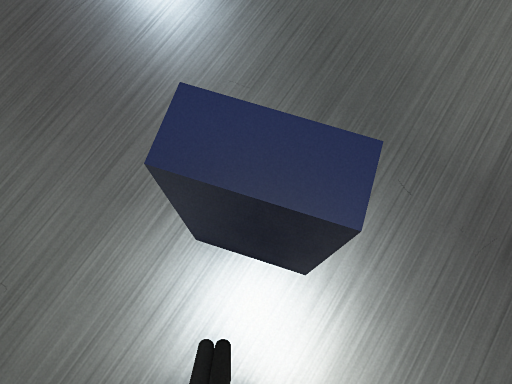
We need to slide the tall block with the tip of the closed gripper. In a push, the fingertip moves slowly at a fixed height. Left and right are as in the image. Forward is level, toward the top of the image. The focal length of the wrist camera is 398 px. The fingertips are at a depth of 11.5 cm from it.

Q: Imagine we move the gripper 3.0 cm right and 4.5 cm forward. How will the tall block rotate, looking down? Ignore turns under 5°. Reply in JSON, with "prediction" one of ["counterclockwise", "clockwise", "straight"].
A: {"prediction": "counterclockwise"}

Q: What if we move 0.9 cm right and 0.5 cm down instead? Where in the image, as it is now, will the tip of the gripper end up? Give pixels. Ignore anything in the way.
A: (246, 359)
